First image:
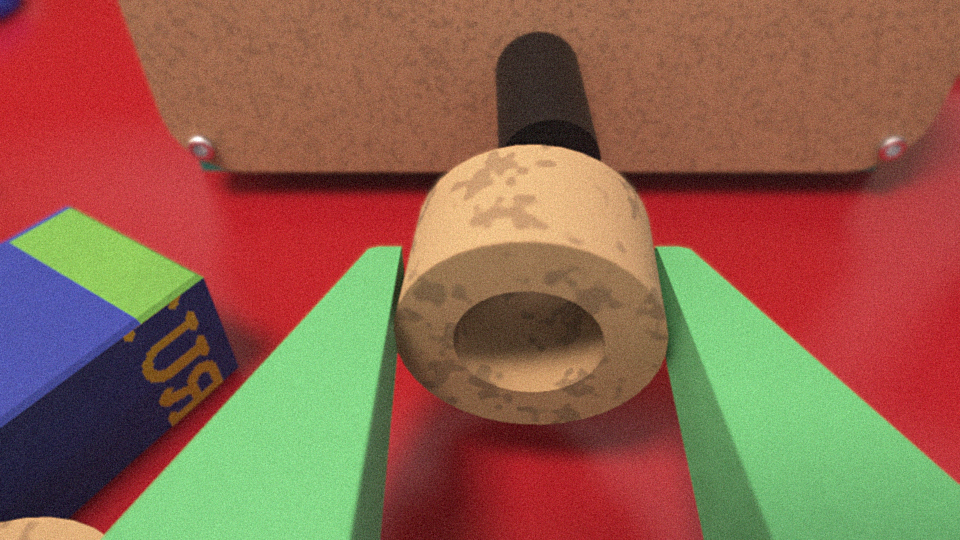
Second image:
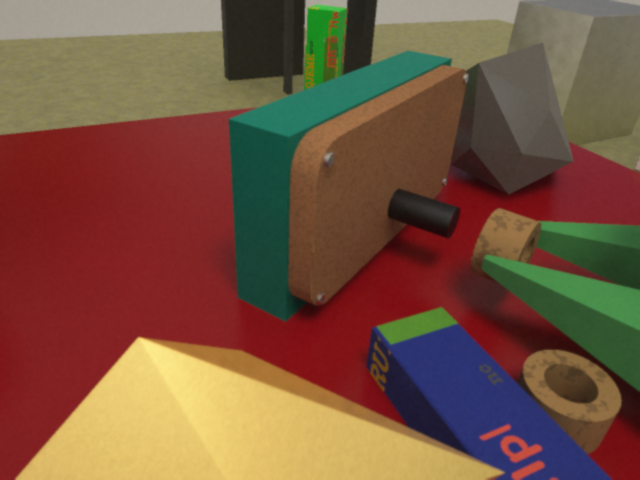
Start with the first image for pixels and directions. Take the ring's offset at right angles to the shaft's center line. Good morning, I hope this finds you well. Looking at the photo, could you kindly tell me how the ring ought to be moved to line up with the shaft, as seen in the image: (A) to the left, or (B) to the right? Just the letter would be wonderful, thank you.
B
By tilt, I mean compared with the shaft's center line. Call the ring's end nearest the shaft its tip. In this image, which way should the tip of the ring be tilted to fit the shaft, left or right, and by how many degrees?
Left, 5 degrees
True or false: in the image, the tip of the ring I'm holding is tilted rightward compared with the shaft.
True
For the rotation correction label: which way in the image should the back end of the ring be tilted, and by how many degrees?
Right, 5°
